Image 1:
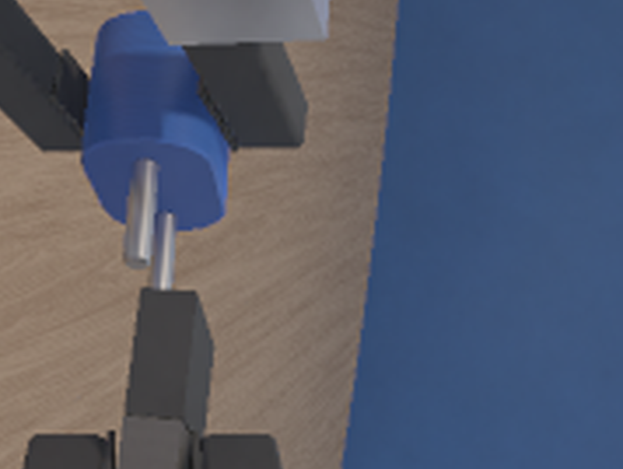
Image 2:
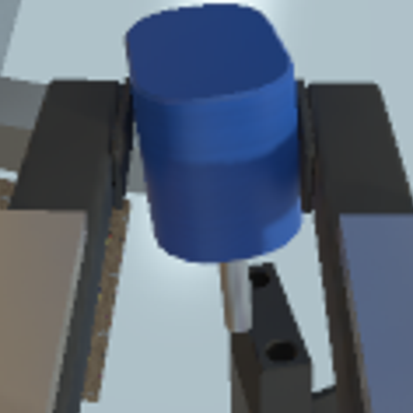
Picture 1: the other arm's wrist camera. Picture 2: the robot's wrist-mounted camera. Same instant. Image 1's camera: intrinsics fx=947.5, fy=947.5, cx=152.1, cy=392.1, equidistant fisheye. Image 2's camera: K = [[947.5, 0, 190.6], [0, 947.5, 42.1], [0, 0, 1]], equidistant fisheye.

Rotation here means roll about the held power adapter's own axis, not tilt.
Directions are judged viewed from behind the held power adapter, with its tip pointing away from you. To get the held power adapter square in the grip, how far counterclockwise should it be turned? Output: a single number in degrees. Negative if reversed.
-9
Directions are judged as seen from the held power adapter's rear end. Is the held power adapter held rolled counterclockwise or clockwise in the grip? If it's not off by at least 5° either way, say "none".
Counterclockwise
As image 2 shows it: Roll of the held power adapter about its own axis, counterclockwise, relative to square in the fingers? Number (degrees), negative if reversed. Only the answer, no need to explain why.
9
